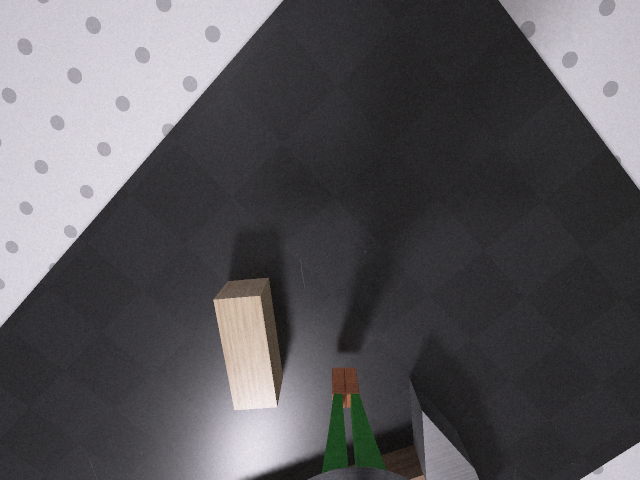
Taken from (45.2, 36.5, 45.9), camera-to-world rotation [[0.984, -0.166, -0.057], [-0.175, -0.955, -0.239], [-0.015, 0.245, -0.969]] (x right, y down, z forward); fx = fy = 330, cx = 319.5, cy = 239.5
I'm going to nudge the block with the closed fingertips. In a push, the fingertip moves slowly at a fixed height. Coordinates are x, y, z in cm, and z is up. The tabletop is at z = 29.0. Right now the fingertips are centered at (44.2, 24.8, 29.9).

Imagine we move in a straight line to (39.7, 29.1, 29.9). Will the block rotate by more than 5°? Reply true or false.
true
